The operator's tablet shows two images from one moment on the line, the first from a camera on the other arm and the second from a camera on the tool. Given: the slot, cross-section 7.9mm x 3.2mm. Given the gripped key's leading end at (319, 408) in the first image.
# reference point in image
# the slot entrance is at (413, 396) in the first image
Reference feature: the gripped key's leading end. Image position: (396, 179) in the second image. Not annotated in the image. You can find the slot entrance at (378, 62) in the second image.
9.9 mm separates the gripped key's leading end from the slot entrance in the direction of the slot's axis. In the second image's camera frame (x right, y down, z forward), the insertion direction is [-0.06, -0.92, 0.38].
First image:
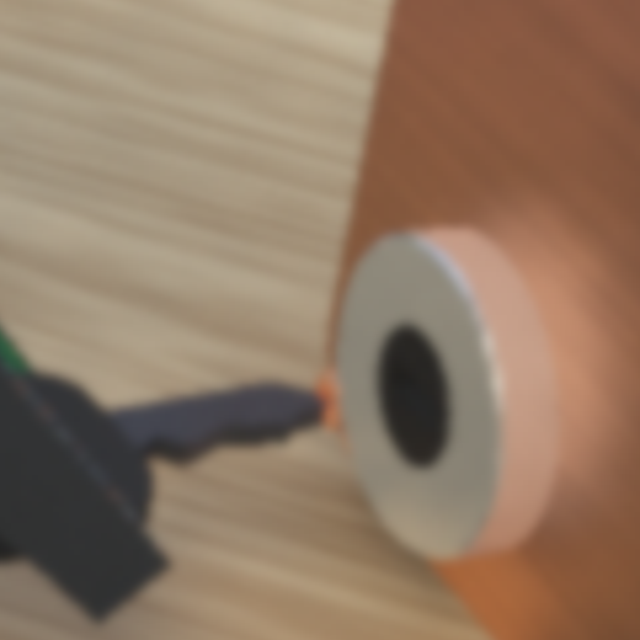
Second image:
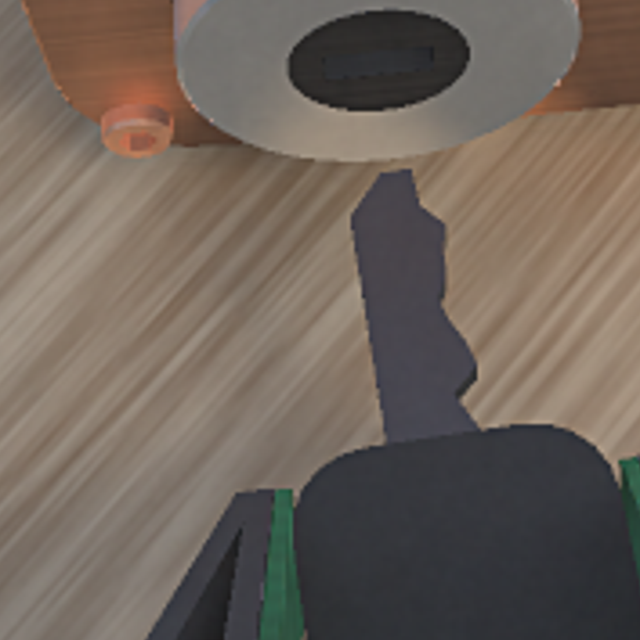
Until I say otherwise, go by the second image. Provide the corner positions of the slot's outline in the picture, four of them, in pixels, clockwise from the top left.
(321, 56), (432, 44), (433, 68), (325, 80)
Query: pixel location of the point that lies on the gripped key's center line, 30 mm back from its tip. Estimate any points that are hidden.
(467, 588)
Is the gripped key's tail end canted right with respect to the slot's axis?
yes
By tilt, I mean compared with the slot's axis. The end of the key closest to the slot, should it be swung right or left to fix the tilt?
It should be swung right.
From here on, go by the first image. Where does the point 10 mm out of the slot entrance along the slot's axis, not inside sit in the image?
(314, 409)
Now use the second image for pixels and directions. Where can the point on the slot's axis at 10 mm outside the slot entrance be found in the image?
(389, 183)
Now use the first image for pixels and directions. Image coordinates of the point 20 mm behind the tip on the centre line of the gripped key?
(119, 444)
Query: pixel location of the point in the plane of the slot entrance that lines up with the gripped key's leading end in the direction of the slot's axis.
(416, 396)
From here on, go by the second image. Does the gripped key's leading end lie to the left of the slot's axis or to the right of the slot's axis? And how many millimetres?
0 mm
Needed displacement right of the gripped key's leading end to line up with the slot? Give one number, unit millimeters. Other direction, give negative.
0
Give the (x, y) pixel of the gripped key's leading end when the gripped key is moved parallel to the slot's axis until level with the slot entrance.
(384, 59)
